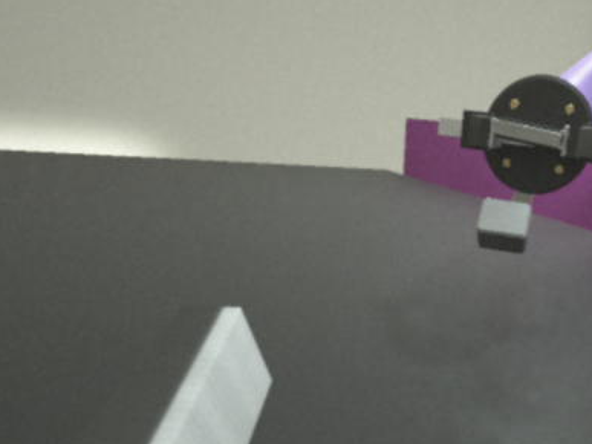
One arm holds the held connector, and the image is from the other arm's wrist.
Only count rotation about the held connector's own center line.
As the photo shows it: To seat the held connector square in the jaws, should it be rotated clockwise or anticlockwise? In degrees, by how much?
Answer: anticlockwise, 6°
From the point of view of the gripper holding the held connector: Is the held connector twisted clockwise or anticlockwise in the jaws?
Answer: anticlockwise
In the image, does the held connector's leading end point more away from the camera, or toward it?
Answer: toward
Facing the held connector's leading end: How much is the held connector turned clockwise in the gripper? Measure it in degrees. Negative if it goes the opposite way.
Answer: 6
